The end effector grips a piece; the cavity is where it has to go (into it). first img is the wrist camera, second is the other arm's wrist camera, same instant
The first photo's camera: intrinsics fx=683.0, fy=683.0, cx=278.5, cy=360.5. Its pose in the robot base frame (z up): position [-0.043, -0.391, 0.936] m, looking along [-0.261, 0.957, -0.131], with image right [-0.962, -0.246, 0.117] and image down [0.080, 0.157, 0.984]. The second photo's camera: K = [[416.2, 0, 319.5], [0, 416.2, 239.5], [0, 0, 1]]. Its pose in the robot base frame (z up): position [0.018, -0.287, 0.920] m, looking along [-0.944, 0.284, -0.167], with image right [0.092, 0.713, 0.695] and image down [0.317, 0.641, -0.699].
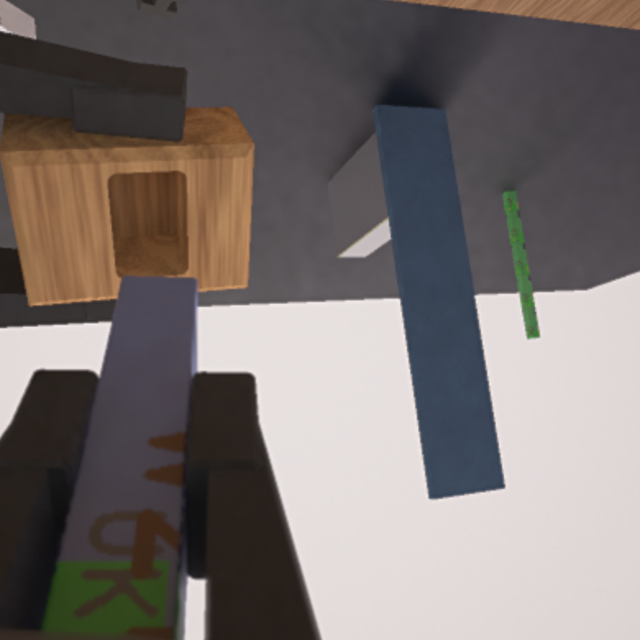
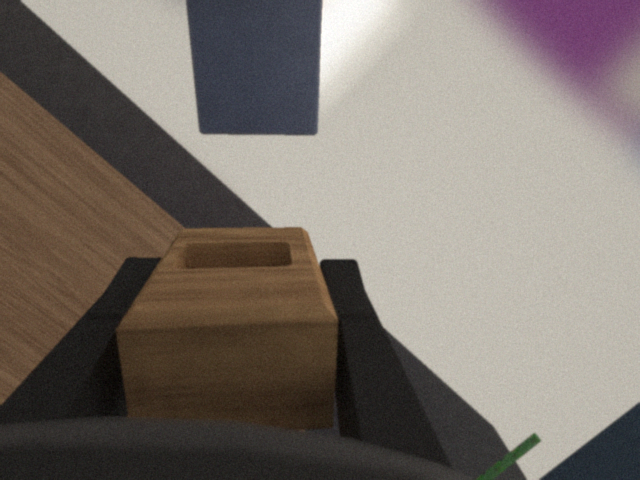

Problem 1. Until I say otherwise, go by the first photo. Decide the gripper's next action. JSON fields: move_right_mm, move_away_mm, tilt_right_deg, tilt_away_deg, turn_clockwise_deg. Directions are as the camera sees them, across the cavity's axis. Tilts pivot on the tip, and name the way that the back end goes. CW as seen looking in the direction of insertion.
{"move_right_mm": 1.7, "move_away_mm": -4.8, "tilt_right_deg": 11, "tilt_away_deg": 2, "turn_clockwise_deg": 0}
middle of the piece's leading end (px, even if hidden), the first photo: x=162, y=325
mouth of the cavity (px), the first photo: x=150, y=227
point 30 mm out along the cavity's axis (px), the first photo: x=174, y=326
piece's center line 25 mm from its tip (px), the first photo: x=147, y=440
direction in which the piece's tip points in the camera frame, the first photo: [-0.06, -0.62, 0.78]
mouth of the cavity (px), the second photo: x=235, y=254
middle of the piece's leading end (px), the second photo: x=259, y=126
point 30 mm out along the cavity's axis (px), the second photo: x=227, y=79
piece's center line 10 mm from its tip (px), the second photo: x=257, y=61
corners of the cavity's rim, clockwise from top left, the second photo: x=184, y=243, x=288, y=241, x=293, y=266, x=169, y=269
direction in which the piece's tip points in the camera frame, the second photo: [-0.04, 0.87, 0.49]
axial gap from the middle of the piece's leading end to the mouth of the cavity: 23 mm
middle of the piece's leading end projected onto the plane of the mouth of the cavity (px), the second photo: x=262, y=255
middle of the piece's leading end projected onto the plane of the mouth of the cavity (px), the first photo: x=146, y=252
